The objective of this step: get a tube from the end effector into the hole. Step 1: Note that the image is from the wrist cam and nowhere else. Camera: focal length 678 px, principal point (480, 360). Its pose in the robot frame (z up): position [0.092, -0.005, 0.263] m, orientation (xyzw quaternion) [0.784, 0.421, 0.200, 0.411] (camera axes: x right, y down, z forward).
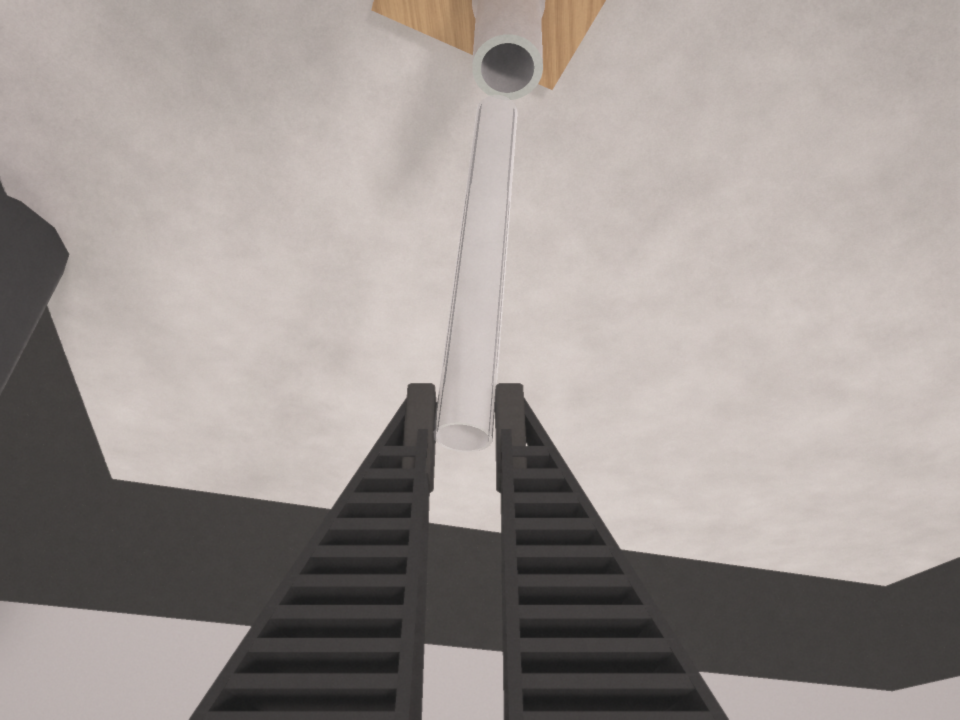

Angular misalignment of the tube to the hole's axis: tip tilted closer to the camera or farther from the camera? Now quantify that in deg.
0 degrees
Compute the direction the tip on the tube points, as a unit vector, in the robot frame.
[0.02, 0.04, -1.00]
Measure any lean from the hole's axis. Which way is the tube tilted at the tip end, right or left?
Right
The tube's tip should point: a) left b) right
a
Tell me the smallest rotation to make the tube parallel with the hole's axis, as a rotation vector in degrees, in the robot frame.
[-2, 1, 0]
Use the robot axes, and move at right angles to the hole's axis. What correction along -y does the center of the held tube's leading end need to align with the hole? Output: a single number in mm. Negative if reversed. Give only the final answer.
0
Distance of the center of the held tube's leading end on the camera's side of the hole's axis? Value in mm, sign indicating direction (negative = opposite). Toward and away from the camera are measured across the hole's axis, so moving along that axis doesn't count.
4
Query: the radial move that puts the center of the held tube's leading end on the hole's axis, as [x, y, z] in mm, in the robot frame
[4.7, 0.1, 0.0]
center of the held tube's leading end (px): (496, 113)
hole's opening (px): (507, 68)
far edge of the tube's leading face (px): (496, 130)
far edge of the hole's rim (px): (506, 92)
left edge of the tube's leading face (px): (476, 112)
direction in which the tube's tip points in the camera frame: [0.08, -0.81, 0.58]
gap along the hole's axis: 28 mm
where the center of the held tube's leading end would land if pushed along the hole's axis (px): (498, 56)
